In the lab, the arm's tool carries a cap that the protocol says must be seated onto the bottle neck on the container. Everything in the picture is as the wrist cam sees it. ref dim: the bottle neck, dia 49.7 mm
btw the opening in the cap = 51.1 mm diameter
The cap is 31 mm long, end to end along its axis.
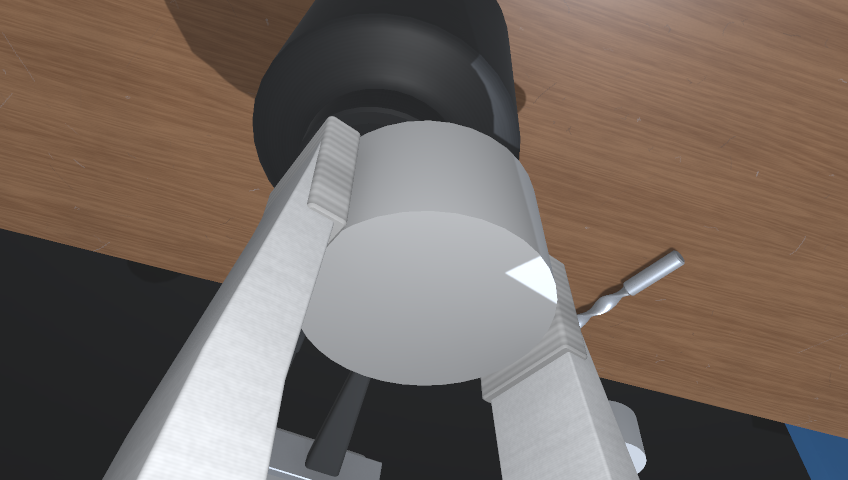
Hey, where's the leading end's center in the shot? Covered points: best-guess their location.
[425, 216]

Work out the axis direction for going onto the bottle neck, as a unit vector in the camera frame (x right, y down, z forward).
[0.07, -0.64, 0.77]

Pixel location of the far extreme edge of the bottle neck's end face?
[368, 245]

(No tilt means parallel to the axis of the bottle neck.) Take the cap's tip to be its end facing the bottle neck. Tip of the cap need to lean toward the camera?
No

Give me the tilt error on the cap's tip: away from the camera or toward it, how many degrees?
Toward the camera, 2°

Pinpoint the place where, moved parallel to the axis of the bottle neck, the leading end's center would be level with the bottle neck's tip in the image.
[431, 161]

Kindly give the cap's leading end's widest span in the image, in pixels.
221

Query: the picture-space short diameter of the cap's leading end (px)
169

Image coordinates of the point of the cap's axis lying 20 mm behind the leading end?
[425, 274]

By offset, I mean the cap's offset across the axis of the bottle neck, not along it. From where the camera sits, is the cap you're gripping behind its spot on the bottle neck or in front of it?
In front

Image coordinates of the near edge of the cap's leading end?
[447, 121]

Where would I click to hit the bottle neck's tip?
[377, 185]

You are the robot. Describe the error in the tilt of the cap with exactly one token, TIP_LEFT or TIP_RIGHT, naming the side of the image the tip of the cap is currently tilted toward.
TIP_LEFT

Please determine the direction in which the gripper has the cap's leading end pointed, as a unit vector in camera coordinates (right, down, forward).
[0.00, -0.68, 0.73]
